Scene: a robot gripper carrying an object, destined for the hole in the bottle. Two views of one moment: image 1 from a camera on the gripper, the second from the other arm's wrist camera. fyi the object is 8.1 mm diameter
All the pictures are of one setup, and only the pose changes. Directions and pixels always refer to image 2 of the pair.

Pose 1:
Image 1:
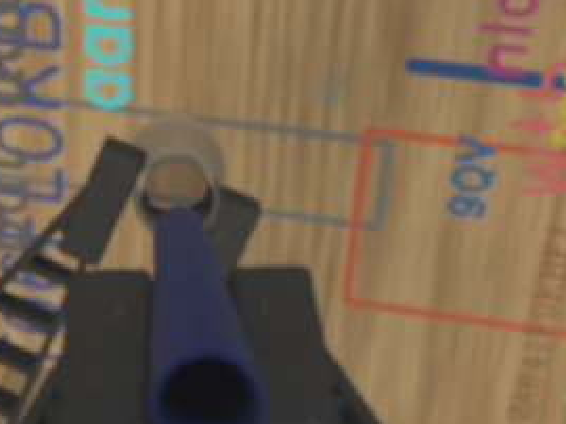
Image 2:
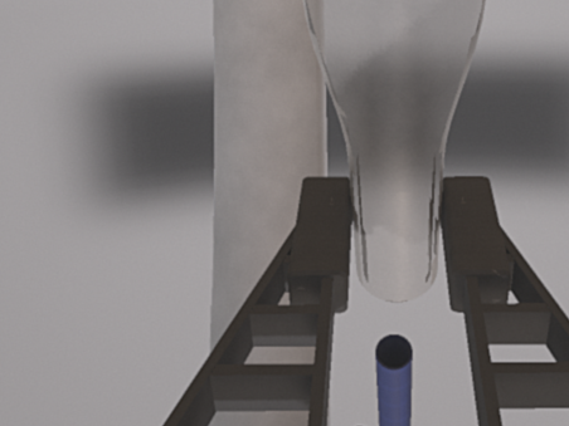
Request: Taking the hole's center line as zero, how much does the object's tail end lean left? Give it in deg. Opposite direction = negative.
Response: 0
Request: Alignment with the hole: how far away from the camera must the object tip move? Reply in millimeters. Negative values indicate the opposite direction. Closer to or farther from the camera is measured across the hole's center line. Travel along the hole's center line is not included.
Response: +2
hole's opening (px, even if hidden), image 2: (397, 266)
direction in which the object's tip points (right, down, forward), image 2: [-0.01, -0.76, -0.65]
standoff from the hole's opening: 28 mm

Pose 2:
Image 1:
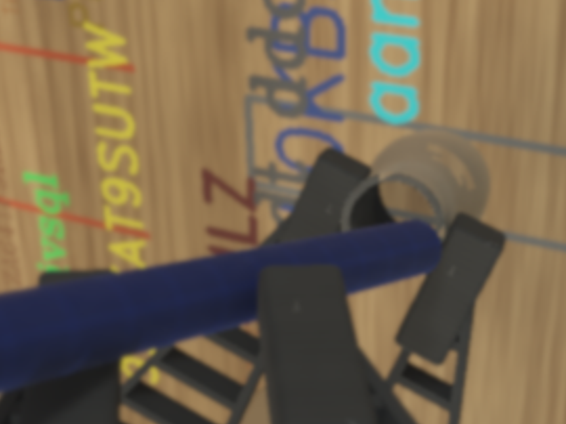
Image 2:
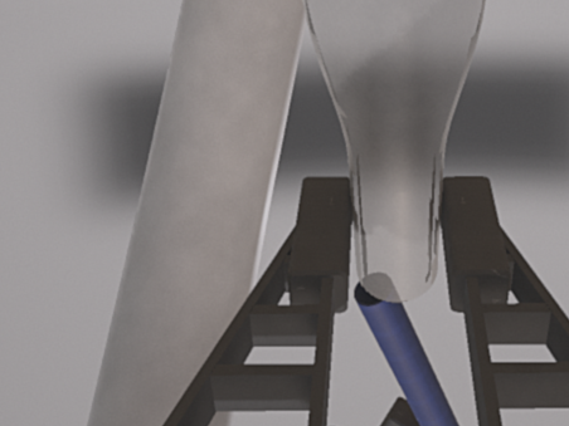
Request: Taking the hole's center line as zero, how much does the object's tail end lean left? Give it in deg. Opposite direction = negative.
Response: -17
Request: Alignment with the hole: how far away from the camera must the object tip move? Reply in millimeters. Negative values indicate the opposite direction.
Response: +1
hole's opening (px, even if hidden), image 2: (397, 266)
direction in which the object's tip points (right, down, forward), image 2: [-0.30, -0.80, -0.51]
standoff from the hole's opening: 6 mm
